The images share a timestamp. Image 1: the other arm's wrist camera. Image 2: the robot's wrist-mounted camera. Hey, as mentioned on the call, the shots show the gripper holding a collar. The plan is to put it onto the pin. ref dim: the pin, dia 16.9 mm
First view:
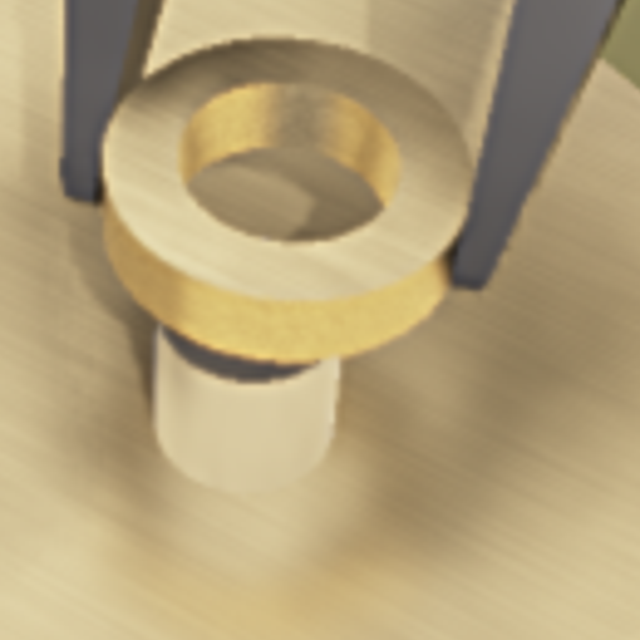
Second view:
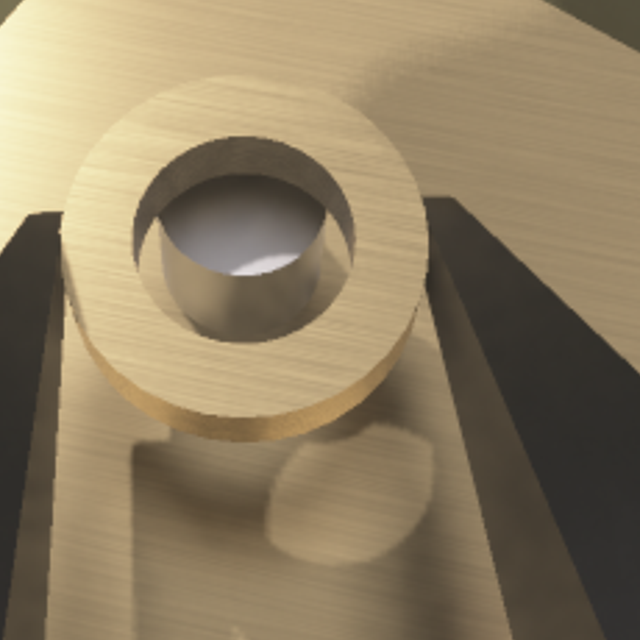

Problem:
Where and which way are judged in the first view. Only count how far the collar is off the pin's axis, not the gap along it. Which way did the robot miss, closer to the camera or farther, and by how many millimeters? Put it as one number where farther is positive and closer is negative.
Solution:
+9 mm

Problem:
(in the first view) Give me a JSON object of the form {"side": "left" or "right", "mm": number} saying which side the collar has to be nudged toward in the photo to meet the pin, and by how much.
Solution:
{"side": "left", "mm": 2}

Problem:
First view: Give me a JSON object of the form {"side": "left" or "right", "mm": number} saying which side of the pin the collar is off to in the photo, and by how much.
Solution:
{"side": "right", "mm": 2}

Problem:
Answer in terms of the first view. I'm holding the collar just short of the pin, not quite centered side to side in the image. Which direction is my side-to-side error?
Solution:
Rightward.
